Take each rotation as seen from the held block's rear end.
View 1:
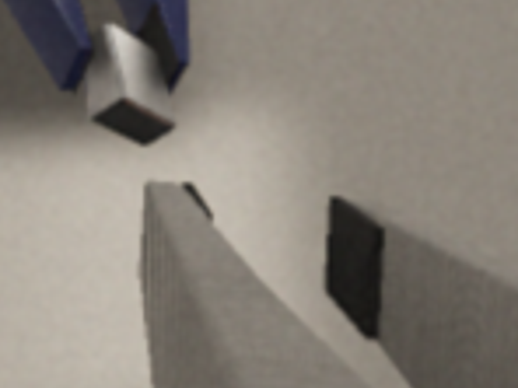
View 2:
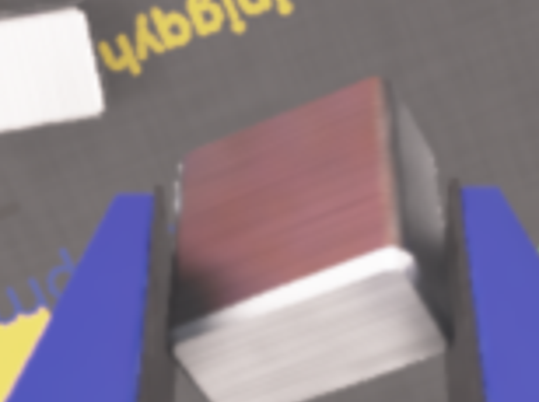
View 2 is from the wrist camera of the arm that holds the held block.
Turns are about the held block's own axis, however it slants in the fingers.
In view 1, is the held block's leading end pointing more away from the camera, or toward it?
Toward

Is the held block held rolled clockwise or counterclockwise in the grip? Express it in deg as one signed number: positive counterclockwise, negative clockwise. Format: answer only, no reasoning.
25.4

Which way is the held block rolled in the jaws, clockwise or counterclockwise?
Counterclockwise
